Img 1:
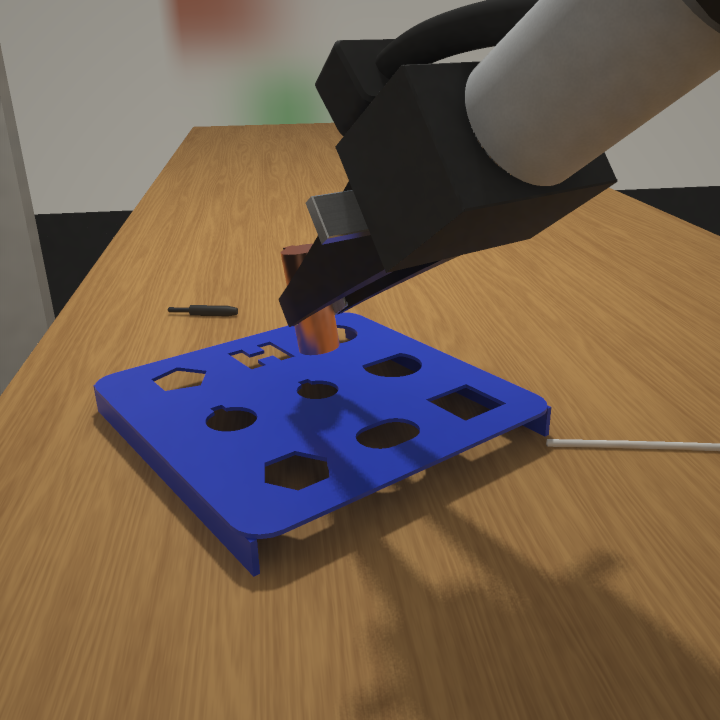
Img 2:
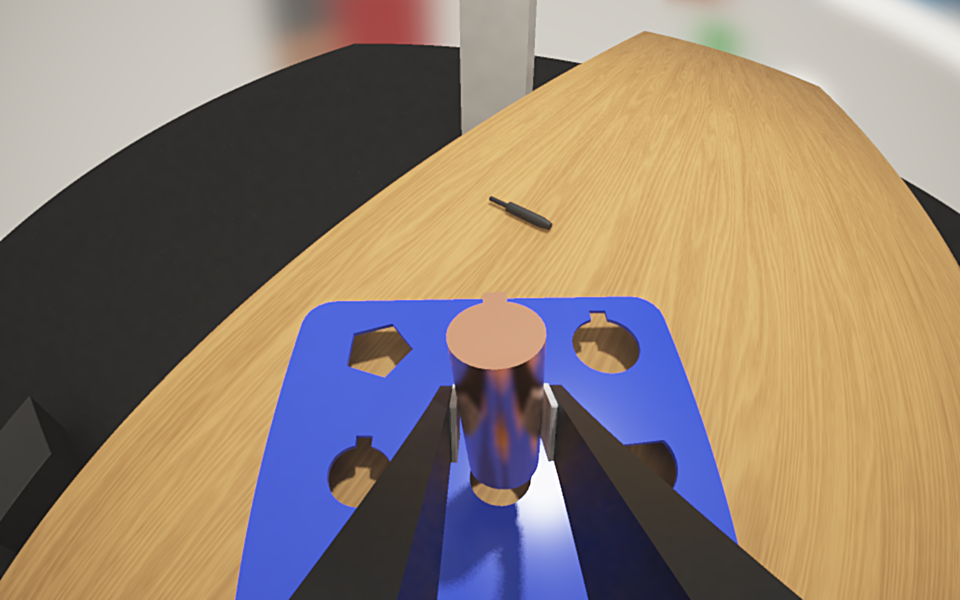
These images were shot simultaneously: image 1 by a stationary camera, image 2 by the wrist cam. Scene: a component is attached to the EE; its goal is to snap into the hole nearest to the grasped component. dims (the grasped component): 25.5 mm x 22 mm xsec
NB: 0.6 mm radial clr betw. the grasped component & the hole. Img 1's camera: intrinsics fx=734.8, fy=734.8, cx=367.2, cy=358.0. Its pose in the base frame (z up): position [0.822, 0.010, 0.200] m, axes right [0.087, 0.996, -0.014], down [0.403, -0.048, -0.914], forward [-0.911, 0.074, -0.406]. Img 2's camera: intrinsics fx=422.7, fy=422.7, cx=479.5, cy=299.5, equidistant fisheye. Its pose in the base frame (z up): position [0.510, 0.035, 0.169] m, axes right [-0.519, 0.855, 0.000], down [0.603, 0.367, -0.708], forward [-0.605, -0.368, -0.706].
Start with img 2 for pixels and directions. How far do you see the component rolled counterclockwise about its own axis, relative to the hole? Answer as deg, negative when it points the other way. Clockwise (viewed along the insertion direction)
-1

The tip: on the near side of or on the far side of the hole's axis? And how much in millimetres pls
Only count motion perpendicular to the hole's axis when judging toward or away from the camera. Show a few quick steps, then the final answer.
Img 2: tip at x=503, y=458, hole at x=500, y=476
Img 1: tip at x=319, y=347, hole at x=317, y=389
Let g be the gap along the axis, d the offset away from img 2's camera, and s the offset to the right in img 2
s ≈ 0.3 mm
In img 2 it looks 5.8 mm out along the axis: 0.36 g + 0.93 d = 5.8
In img 1 it looks 22.4 mm out along the axis: 0.9 g + 0.4 d + 0.18 s = 22.4
Solving: g = 26.6 mm, d = -4.1 mm
Final answer: near side, 4.1 mm

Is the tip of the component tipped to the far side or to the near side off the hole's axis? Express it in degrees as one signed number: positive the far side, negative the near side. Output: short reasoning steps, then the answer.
If it were straight, the component would be seen about 24° from end-on
It's seen about 30° from end-on
Its upper end leans 30 - 24 = 6° to the far side, so its tip points to the near side
Final answer: -6

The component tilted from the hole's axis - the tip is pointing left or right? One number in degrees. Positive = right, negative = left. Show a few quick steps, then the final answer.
Tip at x=503, y=458
50 mm back along its center line: x=496, y=345
If it were straight, that would be at x=514, y=365
The difference has a component of 20.2 px left
At about 4.54 px/mm, that's 20.2 / 4.54 = 4.4 mm
Its upper end leans asin(4.4 / 50) = 5° that way, so its tip points right
Final answer: 5
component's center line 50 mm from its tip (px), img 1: x=303, y=256
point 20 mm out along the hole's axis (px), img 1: x=316, y=356
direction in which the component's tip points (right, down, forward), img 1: [0.14, 0.92, 0.35]
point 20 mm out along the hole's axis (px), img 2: x=503, y=455
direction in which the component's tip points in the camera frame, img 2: [0.07, 0.79, 0.61]
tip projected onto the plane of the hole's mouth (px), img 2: x=500, y=487
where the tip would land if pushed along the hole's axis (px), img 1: x=321, y=392
